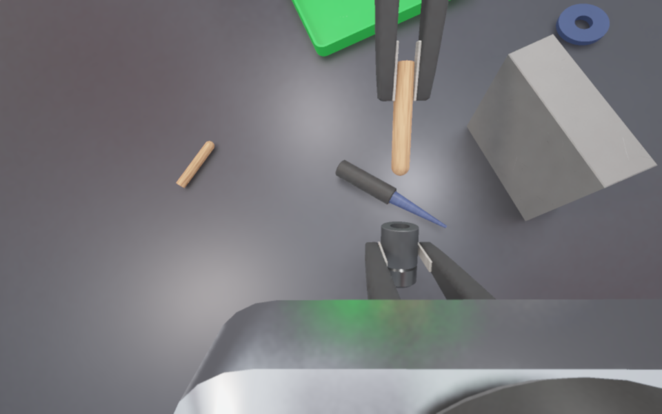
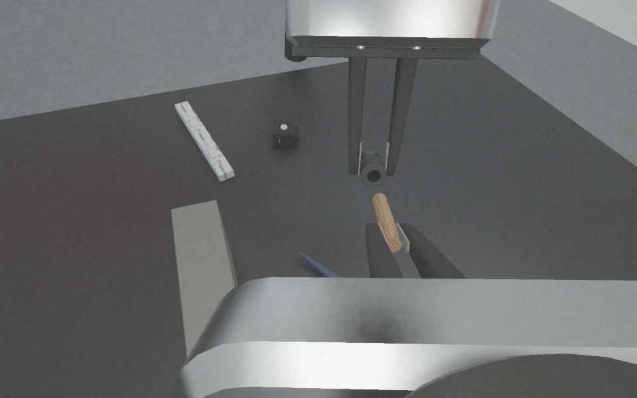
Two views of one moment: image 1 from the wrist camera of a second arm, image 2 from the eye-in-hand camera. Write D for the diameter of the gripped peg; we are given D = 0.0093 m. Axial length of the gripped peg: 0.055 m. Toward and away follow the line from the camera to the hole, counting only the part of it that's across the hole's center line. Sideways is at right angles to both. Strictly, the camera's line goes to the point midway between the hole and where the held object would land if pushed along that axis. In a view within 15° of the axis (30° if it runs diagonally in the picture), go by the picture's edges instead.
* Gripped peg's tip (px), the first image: (400, 175)
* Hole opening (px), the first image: (399, 225)
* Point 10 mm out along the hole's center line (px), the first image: (400, 207)
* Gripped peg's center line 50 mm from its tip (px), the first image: (404, 73)
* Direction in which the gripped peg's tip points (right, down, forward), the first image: [0.01, 0.98, 0.21]
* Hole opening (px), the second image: (373, 176)
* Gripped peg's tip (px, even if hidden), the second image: (378, 196)
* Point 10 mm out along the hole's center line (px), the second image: (375, 181)
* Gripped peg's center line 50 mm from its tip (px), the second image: (391, 239)
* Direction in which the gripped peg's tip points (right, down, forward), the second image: [0.04, -0.46, 0.89]
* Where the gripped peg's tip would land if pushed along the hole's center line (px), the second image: (373, 180)
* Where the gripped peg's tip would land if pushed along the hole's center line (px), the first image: (398, 223)
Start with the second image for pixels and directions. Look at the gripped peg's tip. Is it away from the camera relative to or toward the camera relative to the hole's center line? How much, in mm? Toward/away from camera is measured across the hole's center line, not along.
Away, 3.8 mm
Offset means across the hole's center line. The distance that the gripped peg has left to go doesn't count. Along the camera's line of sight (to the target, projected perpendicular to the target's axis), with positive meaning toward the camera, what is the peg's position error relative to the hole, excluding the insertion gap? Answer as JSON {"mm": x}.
{"mm": -3.8}
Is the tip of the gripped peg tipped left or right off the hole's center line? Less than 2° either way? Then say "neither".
neither
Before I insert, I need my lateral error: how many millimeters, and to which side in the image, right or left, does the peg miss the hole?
1.5 mm, left
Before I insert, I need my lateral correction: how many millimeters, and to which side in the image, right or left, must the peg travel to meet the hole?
1.5 mm, right
